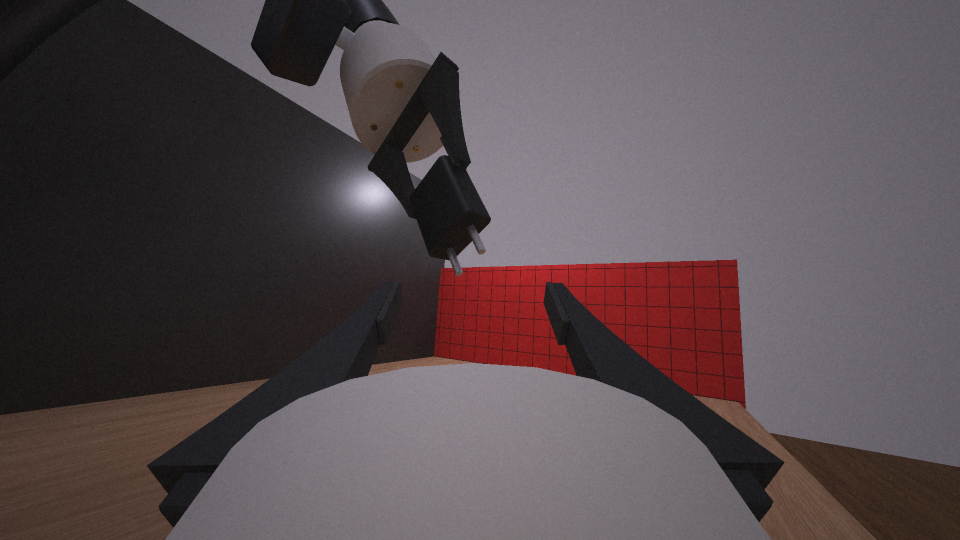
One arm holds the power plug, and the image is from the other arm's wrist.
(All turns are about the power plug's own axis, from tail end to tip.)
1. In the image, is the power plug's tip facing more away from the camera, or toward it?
Toward
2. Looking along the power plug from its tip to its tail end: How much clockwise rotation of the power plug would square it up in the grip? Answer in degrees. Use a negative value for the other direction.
2
